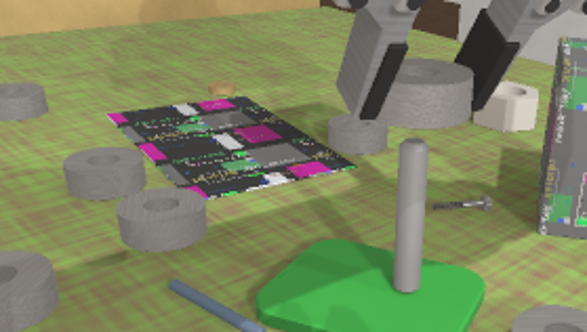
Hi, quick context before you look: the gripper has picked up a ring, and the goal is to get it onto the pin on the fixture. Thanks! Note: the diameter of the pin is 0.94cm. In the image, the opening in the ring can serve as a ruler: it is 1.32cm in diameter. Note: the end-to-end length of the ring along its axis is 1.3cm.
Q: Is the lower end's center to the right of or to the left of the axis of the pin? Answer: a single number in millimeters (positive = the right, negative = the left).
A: 0.3
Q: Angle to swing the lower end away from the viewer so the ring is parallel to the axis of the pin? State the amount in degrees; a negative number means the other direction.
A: 0
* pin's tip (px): [414, 140]
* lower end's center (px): [416, 112]
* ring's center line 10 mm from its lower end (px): [418, 79]
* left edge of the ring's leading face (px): [362, 109]
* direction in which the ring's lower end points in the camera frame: [-0.06, 0.89, 0.45]
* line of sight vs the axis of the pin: 70°
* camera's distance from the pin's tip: 21.1 cm
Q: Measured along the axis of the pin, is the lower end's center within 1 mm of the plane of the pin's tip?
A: no
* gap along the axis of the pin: 9.6 mm
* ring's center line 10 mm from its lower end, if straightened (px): [418, 79]
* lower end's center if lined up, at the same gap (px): [416, 111]
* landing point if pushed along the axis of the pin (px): [415, 141]
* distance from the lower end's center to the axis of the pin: 1.0 mm
